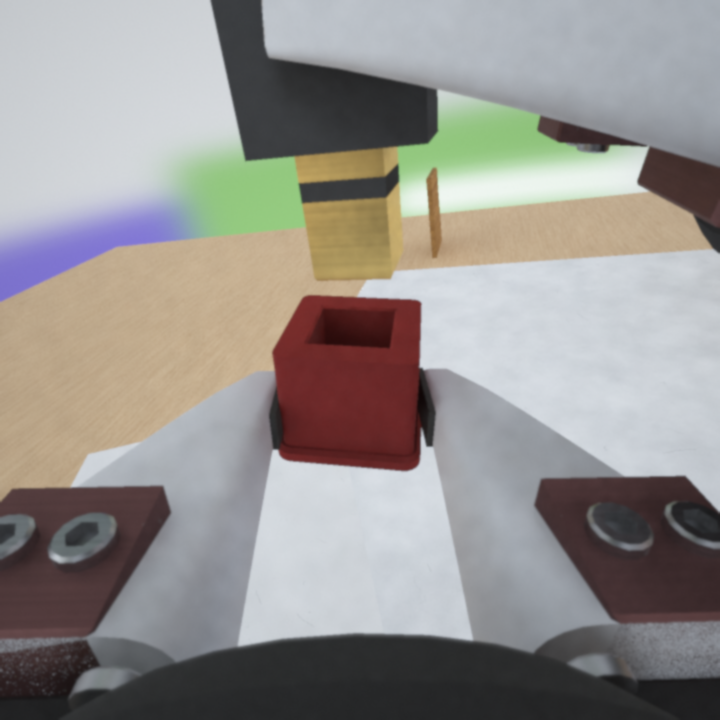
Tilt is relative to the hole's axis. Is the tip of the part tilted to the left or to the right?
The tip is tilted to the right.

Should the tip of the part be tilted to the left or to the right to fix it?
The tip should be tilted to the left.

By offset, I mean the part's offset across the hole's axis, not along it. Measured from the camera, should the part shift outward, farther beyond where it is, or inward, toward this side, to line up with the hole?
Outward

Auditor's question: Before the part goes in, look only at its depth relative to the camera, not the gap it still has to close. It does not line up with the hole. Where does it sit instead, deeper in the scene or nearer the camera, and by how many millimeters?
Nearer the camera, 1 mm

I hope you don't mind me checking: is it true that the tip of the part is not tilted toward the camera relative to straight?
No

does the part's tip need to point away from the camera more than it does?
yes

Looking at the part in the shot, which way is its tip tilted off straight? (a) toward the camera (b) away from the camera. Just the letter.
a

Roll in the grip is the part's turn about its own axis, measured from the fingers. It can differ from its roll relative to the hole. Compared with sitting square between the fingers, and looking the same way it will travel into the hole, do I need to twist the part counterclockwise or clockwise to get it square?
counterclockwise

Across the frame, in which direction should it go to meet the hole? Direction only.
left

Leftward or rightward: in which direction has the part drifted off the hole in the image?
Rightward

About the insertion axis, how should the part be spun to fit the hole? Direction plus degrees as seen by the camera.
CCW 5°

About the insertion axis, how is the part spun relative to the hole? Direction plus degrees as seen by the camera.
CW 5°
